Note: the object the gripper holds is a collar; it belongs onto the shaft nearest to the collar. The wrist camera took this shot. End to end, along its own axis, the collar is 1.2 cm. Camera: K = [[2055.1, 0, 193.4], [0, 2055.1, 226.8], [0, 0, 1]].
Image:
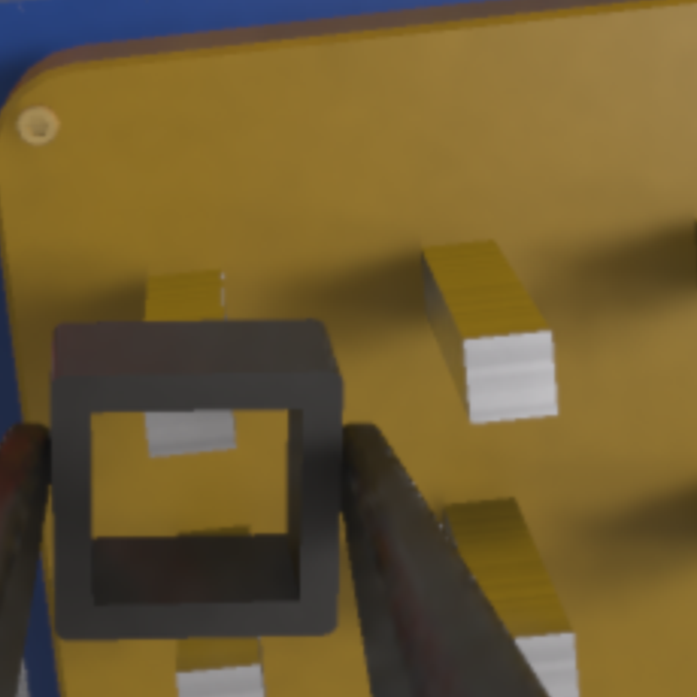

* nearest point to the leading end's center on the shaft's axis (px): (188, 420)
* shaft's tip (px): (188, 411)
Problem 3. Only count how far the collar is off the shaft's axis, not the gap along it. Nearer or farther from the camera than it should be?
farther
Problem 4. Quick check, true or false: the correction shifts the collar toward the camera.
True
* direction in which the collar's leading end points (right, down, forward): [-0.05, -0.29, 0.95]
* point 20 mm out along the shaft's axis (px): (187, 495)
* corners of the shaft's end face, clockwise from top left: (139, 374), (226, 365), (236, 448), (149, 457)
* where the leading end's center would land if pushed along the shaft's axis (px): (189, 437)
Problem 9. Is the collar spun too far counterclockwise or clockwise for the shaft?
Clockwise
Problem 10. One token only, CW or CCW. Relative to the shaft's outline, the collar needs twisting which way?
CCW
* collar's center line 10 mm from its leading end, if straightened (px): (189, 488)
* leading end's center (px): (189, 446)
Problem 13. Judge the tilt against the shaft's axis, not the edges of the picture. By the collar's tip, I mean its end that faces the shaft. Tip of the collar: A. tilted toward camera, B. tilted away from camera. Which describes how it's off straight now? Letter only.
A
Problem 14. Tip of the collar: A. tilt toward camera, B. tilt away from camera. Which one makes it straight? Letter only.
B
